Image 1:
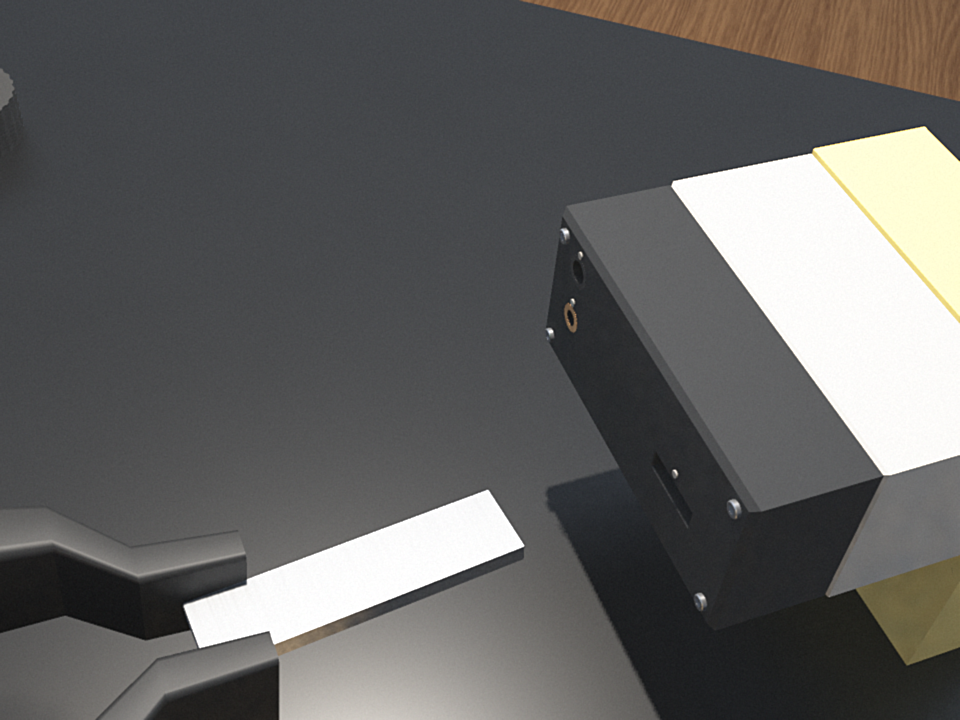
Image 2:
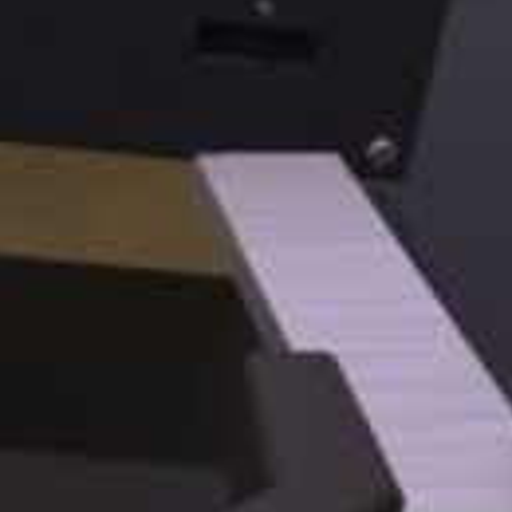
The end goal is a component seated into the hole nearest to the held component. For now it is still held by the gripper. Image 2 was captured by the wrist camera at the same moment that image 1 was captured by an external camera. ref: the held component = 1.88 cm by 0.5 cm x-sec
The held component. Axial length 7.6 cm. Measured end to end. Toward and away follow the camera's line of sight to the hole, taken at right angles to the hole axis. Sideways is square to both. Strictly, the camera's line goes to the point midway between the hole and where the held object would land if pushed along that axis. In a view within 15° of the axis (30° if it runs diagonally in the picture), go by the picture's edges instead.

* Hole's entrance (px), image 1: [671, 488]
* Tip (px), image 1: [506, 523]
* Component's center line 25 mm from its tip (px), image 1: [409, 560]
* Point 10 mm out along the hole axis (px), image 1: [634, 499]
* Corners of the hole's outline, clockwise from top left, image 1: [655, 451], [691, 513], [687, 527], [651, 465]
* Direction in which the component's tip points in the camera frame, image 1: [0.90, -0.30, 0.32]
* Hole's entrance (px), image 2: [258, 44]
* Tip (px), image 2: [263, 170]
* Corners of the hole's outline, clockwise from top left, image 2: [199, 20], [324, 33], [316, 67], [193, 55]
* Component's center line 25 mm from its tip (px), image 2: [317, 263]
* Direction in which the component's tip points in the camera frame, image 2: [-0.08, -0.48, 0.88]
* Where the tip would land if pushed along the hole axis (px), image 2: [219, 64]
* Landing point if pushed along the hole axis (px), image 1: [658, 481]
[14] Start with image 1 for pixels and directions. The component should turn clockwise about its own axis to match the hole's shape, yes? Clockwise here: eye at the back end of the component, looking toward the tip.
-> Yes
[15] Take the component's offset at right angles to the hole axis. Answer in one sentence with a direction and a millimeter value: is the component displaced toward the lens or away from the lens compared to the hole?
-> It is displaced 6.2 mm away from the lens.
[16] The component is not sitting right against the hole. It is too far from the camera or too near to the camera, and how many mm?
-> Too far from the camera, by 6.2 mm.
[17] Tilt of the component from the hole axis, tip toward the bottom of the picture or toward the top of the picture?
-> Up
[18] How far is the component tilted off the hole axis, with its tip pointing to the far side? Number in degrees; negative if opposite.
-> +1
